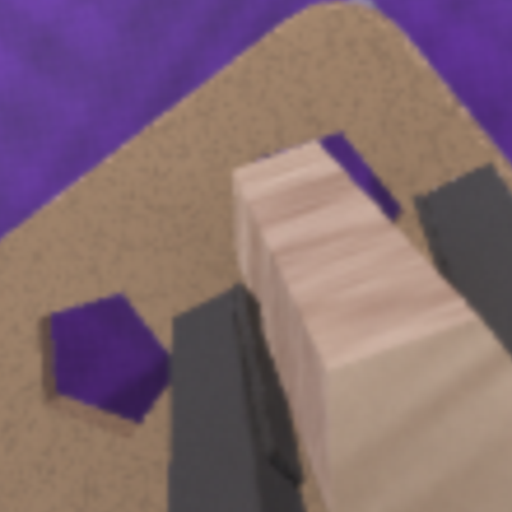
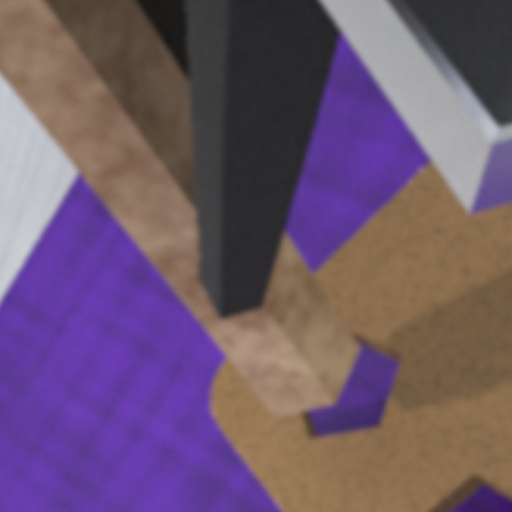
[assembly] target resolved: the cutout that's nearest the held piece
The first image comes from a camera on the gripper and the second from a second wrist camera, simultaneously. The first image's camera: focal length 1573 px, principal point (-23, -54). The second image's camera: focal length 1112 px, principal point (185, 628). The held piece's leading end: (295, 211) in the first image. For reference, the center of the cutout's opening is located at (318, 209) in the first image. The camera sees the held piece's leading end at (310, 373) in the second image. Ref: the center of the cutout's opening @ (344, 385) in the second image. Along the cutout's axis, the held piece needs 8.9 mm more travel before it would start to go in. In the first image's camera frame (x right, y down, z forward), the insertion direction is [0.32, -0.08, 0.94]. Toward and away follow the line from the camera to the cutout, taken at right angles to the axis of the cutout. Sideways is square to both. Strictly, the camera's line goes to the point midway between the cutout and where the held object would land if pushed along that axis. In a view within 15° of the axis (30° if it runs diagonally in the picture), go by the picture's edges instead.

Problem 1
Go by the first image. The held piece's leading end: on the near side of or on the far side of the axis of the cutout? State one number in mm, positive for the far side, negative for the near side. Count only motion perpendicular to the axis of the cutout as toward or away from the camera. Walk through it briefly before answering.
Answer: The first image: tip at (295, 211), cutout at (318, 209)
The second image: tip at (310, 373), cutout at (344, 385)
Let g be the gap along the axis, d the offset away from the first image's camera, and s the offset to the right in the first image
s ≈ -2.2 mm
In the first image it looks 1.4 mm out along the axis: 0.26 g + 0.97 d + 0.02 s = 1.4
In the second image it looks 4.8 mm out along the axis: 0.54 g - 0.78 d + 0.31 s = 4.8
Solving: g = 8.9 mm, d = -0.9 mm
=> -0.9
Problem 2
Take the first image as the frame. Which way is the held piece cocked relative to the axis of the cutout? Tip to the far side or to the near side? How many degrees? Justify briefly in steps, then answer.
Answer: Tip at (295, 211)
50 mm back along its center line: (366, 325)
If it were straight, that would be at (214, 356)
The difference has a component of 95.7 px to the near side
At about 11.79 px/mm, that's 95.7 / 11.79 = 8.1 mm
Its rear end leans asin(8.1 / 50) = 9° that way, so its tip points to the far side
=> far side, 9°
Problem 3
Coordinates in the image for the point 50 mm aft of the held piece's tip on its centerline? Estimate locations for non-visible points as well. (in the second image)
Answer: (121, 113)
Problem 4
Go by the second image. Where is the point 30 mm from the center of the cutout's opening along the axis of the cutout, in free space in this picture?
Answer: (259, 297)
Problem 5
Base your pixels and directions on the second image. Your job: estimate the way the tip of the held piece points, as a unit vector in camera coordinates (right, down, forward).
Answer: [0.52, 0.43, 0.74]
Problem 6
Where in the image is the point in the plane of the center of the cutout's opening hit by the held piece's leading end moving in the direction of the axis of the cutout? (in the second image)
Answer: (333, 396)
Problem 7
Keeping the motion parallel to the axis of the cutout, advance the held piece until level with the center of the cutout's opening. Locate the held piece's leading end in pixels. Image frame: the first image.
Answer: (305, 194)
